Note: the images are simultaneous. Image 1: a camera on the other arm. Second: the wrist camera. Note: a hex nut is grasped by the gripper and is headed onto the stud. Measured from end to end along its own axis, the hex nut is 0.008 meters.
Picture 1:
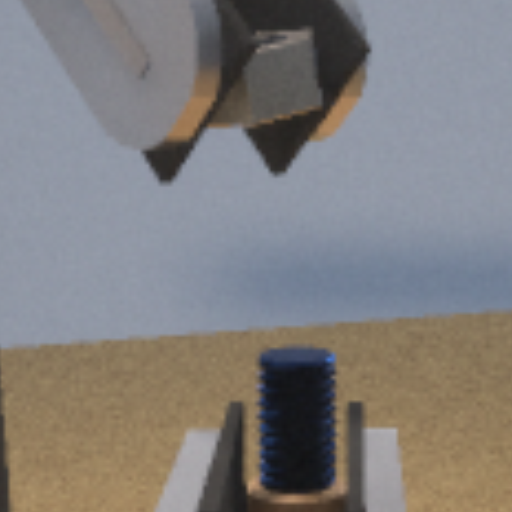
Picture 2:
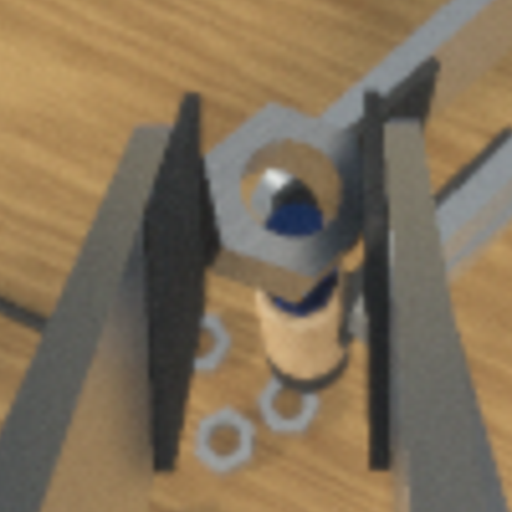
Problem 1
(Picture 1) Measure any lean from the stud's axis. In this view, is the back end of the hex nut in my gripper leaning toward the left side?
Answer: Yes
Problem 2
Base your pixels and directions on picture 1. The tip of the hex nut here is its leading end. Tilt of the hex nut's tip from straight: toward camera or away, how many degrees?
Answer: Away, 10°
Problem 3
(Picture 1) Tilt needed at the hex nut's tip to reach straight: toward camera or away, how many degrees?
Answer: Toward, 10°
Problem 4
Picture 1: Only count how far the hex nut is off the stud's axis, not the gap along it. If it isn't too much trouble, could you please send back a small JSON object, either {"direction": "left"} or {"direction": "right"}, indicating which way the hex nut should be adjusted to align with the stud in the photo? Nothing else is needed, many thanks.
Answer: {"direction": "right"}
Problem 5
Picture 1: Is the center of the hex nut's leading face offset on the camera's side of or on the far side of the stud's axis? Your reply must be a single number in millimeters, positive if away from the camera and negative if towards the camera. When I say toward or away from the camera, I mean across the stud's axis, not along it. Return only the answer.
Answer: +7
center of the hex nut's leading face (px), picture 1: [259, 111]
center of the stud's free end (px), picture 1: [296, 354]
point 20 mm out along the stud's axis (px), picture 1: [295, 191]
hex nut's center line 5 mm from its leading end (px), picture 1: [251, 72]
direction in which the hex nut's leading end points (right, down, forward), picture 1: [0.17, 0.95, 0.27]
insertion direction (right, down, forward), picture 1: [0.00, 1.00, 0.09]
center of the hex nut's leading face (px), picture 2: [274, 217]
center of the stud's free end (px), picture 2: [296, 239]
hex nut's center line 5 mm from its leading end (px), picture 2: [284, 200]
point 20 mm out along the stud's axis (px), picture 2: [290, 180]
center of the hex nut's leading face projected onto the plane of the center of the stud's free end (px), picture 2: [286, 302]
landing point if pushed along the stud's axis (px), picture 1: [261, 344]
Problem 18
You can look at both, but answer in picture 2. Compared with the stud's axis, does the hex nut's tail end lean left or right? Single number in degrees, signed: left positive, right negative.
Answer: -14
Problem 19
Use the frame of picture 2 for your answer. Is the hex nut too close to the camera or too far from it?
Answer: Too close
